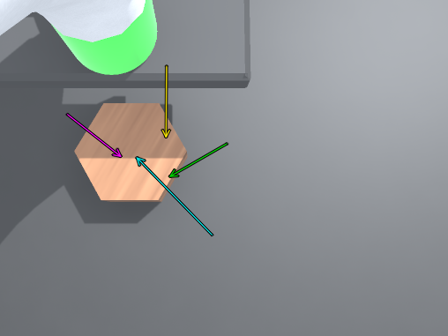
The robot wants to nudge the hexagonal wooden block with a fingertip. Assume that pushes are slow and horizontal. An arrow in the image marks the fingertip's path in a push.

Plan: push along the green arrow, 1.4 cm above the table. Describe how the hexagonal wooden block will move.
It slides, and turns clockwise by about 20° (seen from above).
